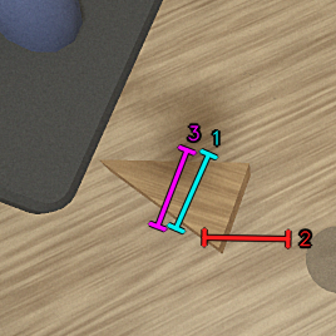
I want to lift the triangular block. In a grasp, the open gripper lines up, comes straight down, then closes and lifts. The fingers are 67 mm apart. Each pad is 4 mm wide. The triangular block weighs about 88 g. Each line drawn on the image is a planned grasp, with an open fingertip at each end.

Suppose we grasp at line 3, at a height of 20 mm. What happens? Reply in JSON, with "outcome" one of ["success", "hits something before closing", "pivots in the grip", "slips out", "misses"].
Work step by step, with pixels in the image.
Open fingertips: (157, 226) and (187, 150)
Way in: clear.
The fingers overlap it by 17 mm from their tips.
Width at the pads: 37 mm
Once gripped, the pads press on it about 15° from head-on.
Weight: about 88 g
Center of mass: (191, 194), 16 mm horizontally from the middle of where it's gripped
The pads can hold that.
Answer: {"outcome": "success"}
